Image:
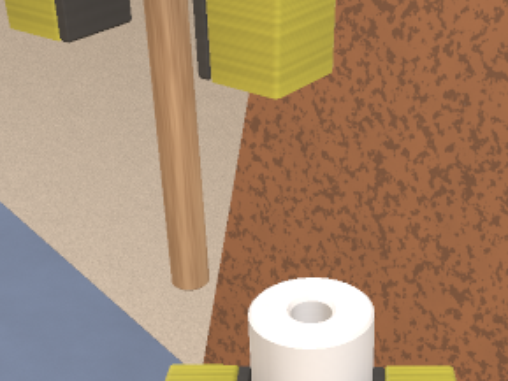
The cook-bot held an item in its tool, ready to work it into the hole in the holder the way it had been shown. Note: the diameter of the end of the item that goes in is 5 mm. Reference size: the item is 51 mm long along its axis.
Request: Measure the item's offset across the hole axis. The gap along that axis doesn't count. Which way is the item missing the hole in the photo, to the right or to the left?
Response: It's missing it to the left.
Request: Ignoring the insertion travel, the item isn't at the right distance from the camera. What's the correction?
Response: Bring it closer to the camera.
